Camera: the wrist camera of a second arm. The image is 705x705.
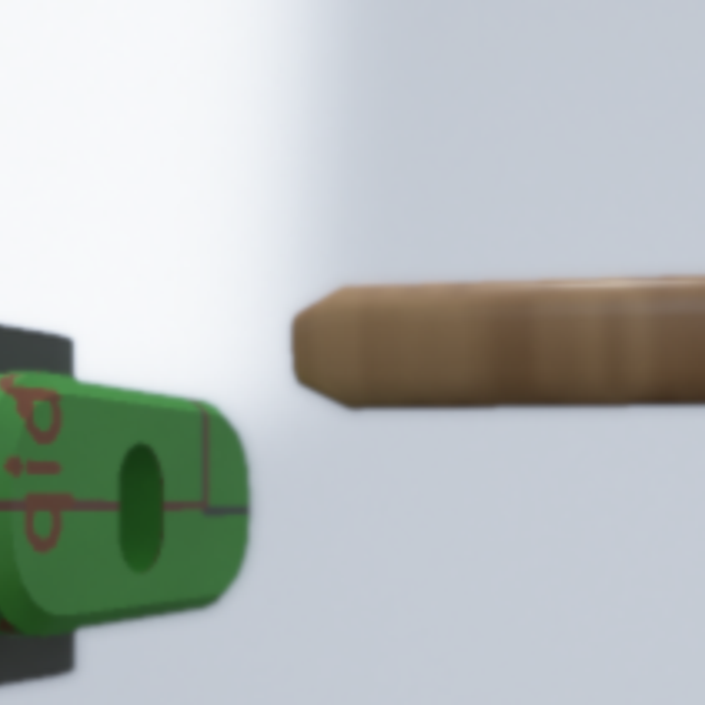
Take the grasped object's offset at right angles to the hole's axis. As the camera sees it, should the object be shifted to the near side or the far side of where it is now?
the far side

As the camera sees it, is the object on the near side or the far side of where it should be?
the near side

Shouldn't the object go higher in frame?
No

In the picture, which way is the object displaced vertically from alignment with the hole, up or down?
Up

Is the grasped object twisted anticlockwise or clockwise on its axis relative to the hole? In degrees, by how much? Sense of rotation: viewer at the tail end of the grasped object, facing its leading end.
anticlockwise, 8°

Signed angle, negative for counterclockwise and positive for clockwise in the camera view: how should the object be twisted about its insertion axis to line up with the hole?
8°

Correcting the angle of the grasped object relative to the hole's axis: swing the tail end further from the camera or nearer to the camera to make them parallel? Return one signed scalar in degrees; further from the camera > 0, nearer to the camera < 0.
0

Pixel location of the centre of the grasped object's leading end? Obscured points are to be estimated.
[299, 349]

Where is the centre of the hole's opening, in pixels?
[141, 508]

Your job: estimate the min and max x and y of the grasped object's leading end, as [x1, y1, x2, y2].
[288, 310, 309, 387]

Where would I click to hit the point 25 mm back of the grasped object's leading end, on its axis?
[613, 342]

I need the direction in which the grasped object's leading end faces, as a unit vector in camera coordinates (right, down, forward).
[-0.99, 0.00, 0.17]

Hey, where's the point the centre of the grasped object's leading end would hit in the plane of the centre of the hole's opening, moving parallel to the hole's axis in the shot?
[110, 352]
